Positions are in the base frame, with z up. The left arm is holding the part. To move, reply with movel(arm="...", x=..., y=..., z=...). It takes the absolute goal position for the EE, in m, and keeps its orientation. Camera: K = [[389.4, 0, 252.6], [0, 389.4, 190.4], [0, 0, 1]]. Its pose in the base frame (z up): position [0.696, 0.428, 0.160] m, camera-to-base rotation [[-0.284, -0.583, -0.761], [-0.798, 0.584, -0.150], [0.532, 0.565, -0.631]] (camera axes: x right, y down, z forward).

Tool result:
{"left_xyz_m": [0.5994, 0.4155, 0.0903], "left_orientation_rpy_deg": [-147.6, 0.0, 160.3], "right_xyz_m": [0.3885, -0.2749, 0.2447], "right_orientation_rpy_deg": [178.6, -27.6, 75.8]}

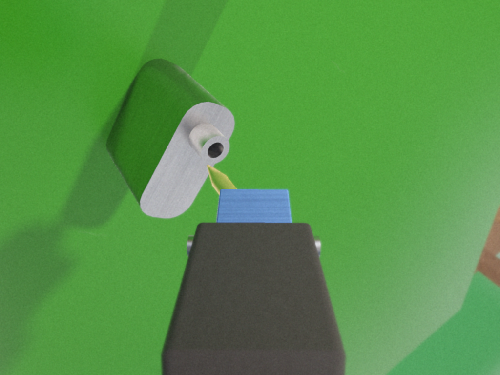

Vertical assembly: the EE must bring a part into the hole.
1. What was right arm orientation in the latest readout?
[178.6, -27.6, 75.8]
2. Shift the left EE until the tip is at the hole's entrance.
movel(arm="left", x=0.5963, y=0.4092, z=0.0829)
